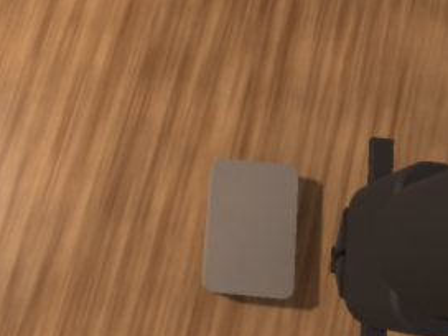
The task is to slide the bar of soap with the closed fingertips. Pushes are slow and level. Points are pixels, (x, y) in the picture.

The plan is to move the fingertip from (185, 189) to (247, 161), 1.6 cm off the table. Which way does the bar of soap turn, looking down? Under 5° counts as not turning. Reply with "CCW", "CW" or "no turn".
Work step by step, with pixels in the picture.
In the picture, it goes mostly right.
The center of mass is at (249, 228).
The push's line passes above the center of mass.
Pushing right, above the center of mass, turns it clockwise.
Answer: CW
